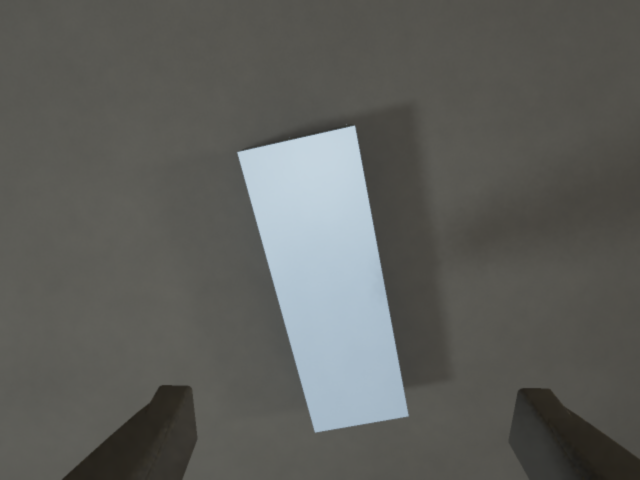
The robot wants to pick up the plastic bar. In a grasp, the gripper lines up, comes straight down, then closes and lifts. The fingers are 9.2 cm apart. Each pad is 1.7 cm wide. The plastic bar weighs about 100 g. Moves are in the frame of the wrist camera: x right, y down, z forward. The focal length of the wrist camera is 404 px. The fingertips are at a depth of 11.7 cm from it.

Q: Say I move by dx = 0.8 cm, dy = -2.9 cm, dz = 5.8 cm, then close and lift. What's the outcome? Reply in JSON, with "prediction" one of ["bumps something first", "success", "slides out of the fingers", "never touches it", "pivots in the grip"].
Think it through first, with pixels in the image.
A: Open fingertips: [254, 288] and [466, 290]
Their height above the table: 1.2 cm
Way in: clear.
The fingers overlap it by 0.8 cm from their tips.
Width at the pads: 4.6 cm
Once gripped, the pads press on it about 10° from head-on.
Weight: about 100 g
Center of mass: [331, 288], 0.1 cm horizontally from the middle of where it's gripped
The pads can hold that.
Answer: {"prediction": "success"}

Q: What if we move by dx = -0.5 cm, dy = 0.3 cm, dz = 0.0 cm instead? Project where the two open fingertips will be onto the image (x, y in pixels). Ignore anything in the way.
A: [178, 424] and [495, 427]

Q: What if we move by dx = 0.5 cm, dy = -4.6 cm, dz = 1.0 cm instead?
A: [219, 255] and [511, 257]

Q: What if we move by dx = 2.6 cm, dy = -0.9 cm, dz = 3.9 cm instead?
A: [294, 347] and [532, 349]

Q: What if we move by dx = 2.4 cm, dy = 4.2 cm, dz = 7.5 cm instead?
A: [293, 432] and [486, 434]
